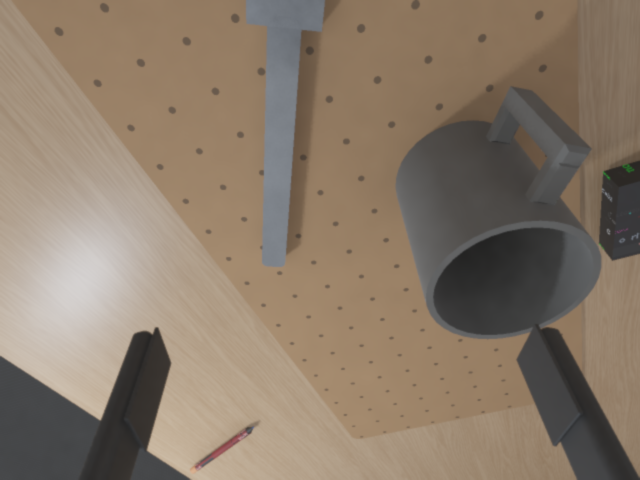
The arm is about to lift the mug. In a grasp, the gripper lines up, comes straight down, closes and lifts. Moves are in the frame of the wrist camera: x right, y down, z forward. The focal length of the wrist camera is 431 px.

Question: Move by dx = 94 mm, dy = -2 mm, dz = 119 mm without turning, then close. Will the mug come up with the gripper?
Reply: No

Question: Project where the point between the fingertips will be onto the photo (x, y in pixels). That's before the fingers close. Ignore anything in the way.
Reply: (503, 288)

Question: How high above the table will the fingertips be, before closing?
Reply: 70 mm

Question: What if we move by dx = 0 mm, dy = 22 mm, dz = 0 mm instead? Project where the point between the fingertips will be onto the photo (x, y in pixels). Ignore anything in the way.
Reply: (346, 421)

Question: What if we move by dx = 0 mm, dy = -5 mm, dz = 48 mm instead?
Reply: (339, 302)

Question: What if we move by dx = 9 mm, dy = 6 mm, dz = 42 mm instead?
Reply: (364, 333)

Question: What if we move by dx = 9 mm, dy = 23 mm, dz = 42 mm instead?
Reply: (362, 378)

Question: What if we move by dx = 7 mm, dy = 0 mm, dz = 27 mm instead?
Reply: (362, 324)

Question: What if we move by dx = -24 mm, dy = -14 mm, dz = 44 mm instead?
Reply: (276, 280)
